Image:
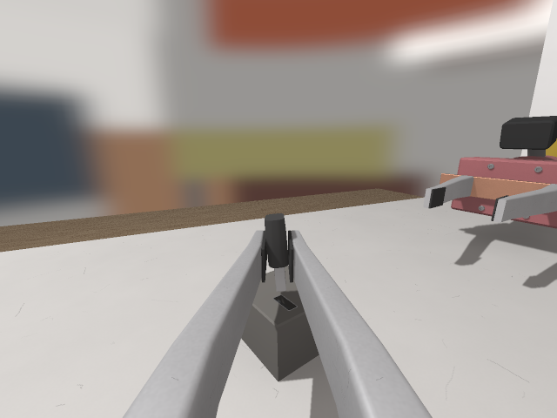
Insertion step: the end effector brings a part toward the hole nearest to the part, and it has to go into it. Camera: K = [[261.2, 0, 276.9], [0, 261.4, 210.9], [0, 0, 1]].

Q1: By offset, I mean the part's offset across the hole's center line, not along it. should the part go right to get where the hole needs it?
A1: yes
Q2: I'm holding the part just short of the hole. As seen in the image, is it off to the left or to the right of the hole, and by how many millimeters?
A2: To the left, 2 mm
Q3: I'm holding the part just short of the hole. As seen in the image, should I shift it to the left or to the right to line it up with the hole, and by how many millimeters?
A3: To the right, 2 mm
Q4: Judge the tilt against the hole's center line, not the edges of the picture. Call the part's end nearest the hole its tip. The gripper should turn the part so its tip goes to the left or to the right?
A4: So the tip goes to the left.
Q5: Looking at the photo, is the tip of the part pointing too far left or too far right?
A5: It's pointing too far right.
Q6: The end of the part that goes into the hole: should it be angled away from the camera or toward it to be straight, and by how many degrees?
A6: Away from the camera, 4°
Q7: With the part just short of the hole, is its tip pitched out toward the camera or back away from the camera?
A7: Out toward the camera
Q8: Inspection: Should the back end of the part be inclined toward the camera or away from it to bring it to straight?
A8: The back end should be inclined 4° toward the camera.
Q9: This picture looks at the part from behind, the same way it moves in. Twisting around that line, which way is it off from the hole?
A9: Clockwise.
